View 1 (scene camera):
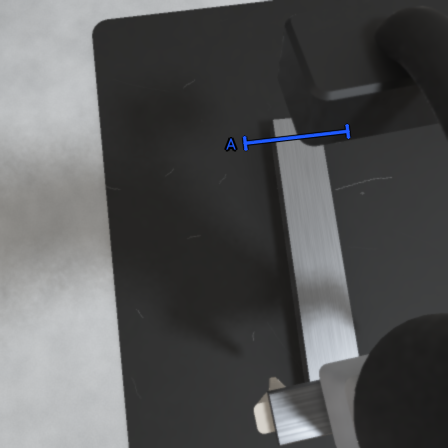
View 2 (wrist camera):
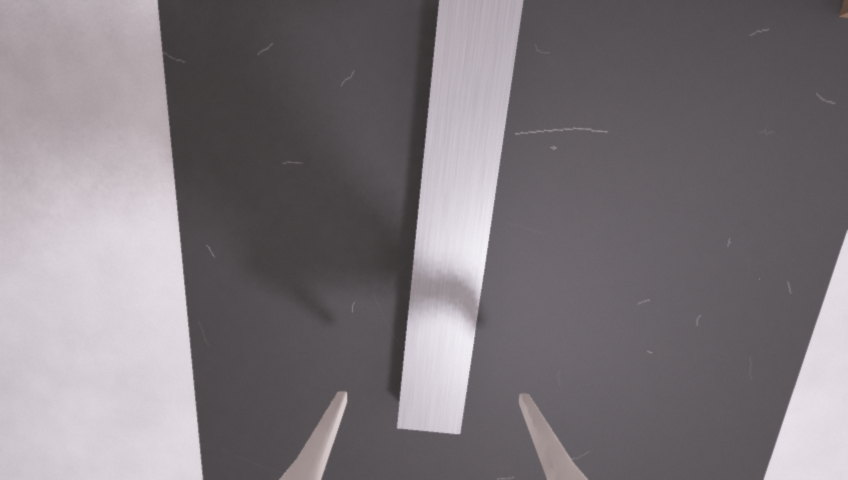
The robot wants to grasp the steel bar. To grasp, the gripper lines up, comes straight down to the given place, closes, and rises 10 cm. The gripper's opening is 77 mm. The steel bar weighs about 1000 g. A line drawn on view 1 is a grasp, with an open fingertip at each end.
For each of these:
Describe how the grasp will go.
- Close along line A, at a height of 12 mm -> It swings in the fingers, since they grip too far from its center of mass.
